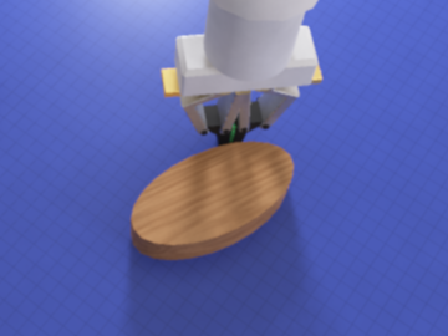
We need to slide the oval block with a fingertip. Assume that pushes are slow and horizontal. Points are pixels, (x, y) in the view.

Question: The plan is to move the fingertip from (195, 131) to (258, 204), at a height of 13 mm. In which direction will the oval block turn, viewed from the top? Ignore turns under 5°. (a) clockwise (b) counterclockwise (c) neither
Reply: a
